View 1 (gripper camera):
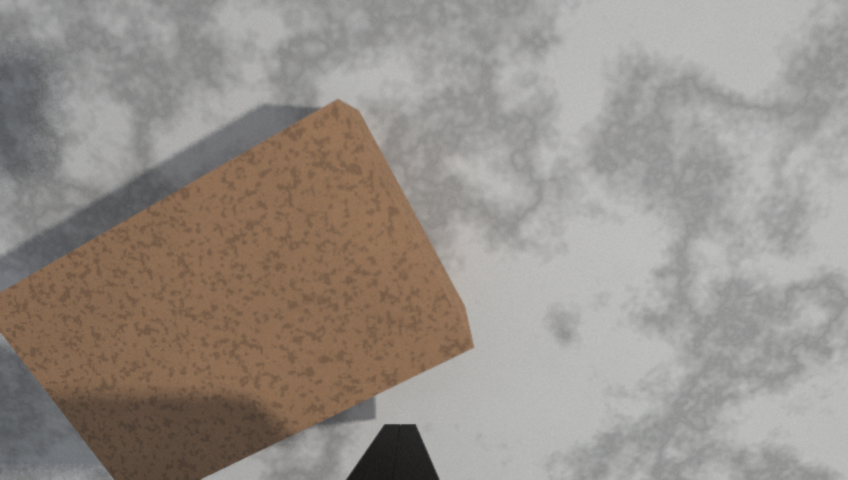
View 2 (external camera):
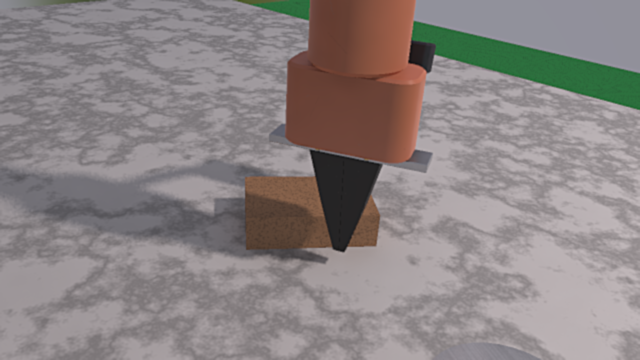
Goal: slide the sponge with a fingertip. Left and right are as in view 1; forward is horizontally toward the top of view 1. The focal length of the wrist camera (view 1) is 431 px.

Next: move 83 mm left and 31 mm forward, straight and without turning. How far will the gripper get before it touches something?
About 19 mm

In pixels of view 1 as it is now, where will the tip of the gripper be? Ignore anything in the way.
(117, 337)

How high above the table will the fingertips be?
14 mm
